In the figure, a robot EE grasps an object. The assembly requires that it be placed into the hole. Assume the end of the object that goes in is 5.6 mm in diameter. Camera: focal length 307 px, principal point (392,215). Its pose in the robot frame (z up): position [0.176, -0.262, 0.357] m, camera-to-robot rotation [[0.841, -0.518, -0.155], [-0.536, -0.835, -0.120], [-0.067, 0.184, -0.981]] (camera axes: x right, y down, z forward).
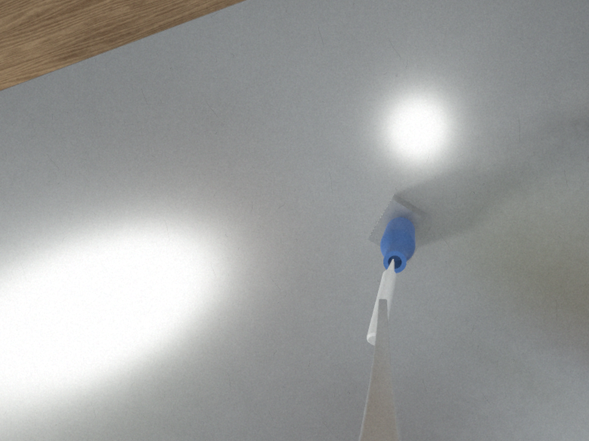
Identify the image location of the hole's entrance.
(394,262)
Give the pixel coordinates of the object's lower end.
(393,259)
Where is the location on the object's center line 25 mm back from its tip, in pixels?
(387,284)
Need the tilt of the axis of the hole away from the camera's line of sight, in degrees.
20
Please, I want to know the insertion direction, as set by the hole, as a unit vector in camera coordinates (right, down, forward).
[0.07, -0.18, 0.98]
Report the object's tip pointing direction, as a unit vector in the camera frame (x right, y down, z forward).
[0.13, -0.46, 0.88]
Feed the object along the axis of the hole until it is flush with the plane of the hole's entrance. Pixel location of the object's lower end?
(393,257)
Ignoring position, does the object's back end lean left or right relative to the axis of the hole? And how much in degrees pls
1 degree left
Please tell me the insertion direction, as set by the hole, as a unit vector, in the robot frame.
[0.00, 0.00, -1.00]
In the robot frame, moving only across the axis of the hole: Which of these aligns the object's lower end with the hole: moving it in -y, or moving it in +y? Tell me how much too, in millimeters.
3.3 mm -y
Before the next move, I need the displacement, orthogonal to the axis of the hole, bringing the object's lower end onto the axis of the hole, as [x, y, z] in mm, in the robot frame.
[-1.2, -3.3, 0.0]
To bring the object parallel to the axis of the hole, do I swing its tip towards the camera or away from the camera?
Away
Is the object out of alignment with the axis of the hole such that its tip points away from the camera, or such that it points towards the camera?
Towards
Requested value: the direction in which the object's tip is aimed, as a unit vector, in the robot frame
[0.22, 0.21, -0.95]
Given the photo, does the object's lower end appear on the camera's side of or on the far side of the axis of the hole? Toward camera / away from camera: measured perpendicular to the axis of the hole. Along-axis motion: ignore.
Camera's side
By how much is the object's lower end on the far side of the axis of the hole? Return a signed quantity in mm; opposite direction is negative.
-3.2
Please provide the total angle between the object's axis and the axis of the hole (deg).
18
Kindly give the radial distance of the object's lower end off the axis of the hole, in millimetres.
3.5
